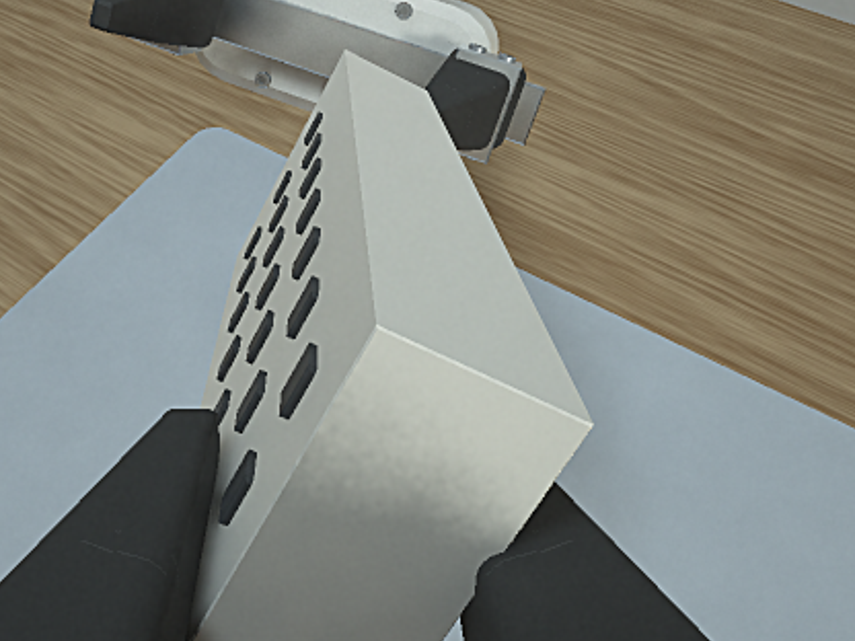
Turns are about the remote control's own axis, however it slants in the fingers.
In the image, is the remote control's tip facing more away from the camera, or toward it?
Away

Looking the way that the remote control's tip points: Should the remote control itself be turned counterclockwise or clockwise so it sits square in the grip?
Counterclockwise

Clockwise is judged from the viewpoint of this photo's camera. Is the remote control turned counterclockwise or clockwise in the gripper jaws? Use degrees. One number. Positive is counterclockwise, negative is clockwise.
-27.0
